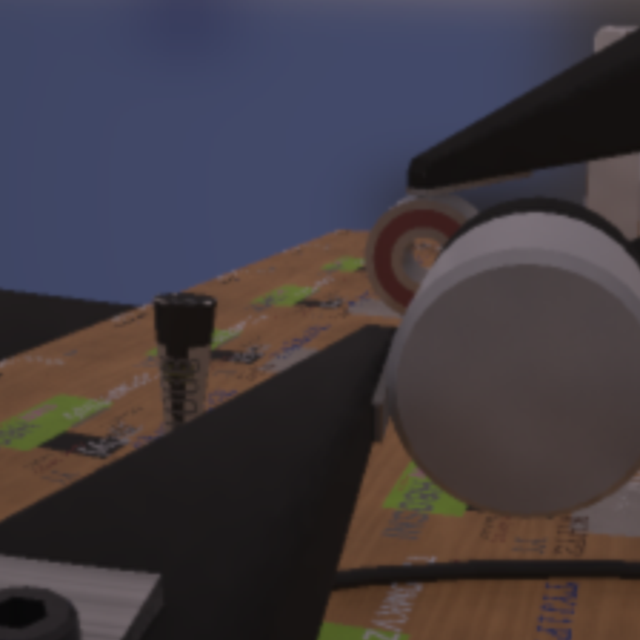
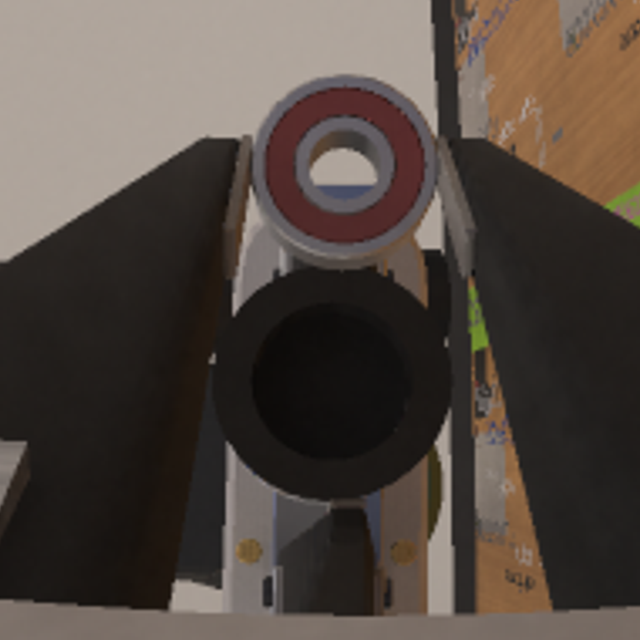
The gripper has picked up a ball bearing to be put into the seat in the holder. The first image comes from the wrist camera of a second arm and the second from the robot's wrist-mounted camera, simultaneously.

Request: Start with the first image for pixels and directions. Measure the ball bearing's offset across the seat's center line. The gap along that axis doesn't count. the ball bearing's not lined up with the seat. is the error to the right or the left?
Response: to the left
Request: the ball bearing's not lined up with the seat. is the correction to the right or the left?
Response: to the right
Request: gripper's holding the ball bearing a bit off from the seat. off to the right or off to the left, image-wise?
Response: to the left
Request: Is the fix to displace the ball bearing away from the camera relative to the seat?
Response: No
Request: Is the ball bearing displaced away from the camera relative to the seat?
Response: Yes
